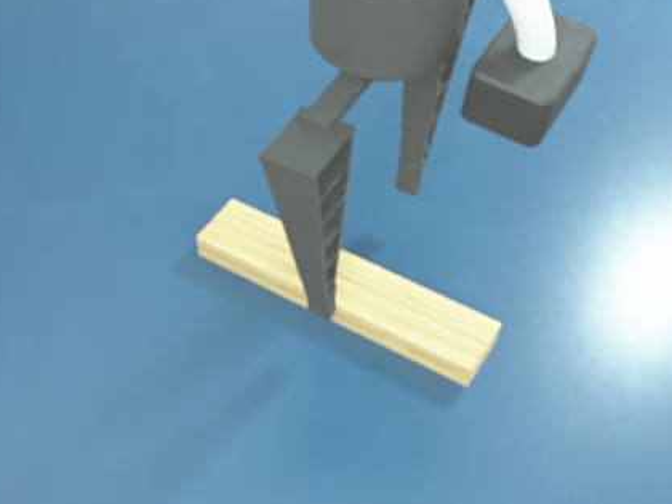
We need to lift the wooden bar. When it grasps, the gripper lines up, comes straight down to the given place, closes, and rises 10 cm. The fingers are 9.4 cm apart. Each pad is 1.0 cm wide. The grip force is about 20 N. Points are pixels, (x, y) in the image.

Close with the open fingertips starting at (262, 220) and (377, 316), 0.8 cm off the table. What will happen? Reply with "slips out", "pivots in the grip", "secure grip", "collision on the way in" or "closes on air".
collision on the way in
